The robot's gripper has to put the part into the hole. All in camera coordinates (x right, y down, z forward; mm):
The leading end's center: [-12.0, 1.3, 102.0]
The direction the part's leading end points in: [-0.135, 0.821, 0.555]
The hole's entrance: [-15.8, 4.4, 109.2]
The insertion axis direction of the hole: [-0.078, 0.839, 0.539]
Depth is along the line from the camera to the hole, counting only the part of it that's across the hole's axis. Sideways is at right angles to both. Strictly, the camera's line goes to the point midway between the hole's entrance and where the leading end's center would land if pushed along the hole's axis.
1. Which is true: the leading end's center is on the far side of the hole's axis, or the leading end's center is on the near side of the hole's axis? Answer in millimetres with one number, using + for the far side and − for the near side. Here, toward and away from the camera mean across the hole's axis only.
-4.8
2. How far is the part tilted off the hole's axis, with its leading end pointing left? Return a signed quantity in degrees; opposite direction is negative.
3
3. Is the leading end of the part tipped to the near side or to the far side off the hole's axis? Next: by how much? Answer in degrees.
Far side, 2°
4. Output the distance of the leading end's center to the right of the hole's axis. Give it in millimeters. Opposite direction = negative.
2.8
